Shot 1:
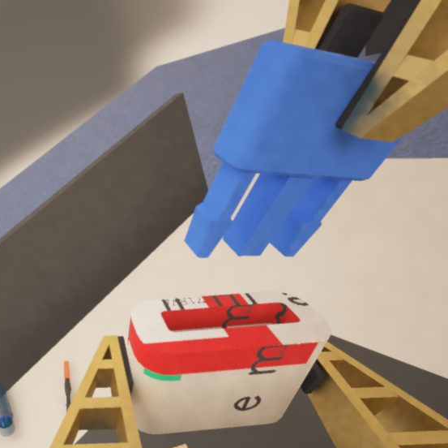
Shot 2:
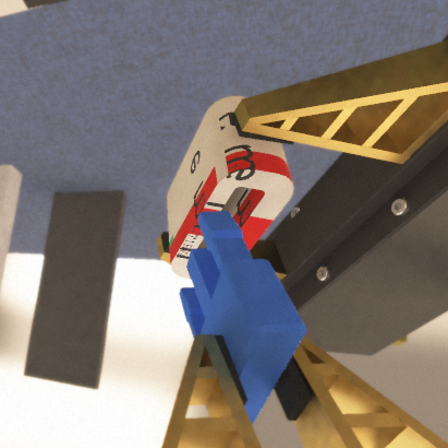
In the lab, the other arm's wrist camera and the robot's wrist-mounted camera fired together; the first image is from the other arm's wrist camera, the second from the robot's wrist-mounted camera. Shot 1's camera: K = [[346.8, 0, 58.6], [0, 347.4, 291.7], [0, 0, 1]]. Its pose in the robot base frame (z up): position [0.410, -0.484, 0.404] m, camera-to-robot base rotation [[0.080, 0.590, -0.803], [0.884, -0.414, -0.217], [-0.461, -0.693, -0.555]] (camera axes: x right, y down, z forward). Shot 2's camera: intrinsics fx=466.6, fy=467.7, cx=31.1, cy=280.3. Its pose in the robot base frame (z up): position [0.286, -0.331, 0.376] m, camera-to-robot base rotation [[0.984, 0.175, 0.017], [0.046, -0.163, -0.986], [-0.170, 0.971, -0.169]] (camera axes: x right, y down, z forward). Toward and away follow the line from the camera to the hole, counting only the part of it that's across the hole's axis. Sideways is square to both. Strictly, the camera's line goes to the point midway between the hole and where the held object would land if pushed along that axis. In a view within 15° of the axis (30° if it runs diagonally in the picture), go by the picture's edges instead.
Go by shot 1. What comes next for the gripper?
Swing the held part's rear end 13° to the left, pivoting on its leading end. Roll it 9° clockwise, as seen from its rear end. Move the held part 2.7 mm to the right and 9.8 mm toward the viewer. Then push it straight in.

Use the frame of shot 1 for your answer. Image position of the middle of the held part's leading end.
(240, 248)

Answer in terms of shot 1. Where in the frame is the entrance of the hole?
(229, 316)

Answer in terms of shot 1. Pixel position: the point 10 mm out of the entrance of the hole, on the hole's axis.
(239, 285)

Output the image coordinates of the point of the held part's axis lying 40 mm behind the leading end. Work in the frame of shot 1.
(350, 74)

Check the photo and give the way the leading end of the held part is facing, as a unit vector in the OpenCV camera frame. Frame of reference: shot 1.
[-0.17, 0.73, 0.66]

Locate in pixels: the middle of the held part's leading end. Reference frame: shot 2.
(201, 256)

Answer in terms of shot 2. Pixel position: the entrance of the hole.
(223, 230)

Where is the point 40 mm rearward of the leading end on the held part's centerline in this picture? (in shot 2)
(250, 376)

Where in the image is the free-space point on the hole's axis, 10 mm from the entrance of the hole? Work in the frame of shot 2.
(227, 256)

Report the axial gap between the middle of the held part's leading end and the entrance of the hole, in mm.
15.1 mm

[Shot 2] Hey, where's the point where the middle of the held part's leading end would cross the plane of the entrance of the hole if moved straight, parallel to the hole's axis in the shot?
(197, 217)

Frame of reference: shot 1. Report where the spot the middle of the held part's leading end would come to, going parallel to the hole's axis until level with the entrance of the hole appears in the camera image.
(225, 294)
